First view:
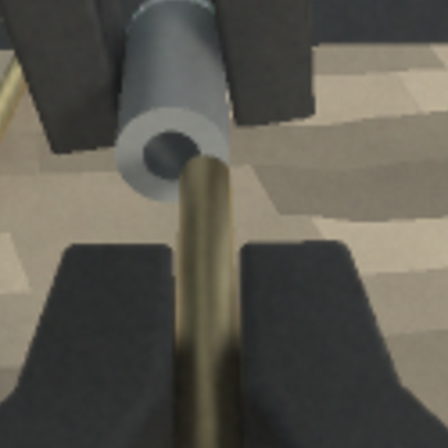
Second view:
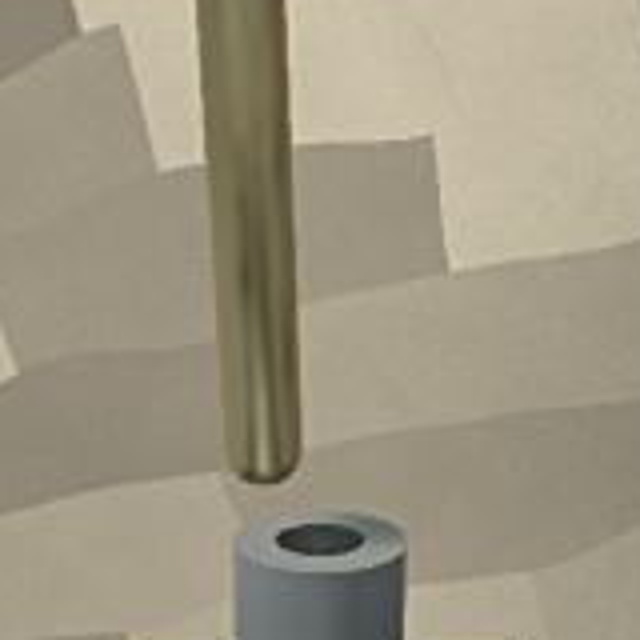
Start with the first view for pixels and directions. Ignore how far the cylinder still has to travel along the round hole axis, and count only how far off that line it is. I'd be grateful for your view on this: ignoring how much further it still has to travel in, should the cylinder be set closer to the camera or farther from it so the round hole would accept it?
farther
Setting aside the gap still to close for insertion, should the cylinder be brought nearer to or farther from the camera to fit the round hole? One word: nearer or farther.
farther
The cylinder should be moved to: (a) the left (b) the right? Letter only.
a
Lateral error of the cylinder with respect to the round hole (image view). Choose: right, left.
Right
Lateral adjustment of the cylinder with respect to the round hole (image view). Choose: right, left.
Left
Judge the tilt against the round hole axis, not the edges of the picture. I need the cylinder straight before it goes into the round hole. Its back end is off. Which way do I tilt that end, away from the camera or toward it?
Away from the camera.
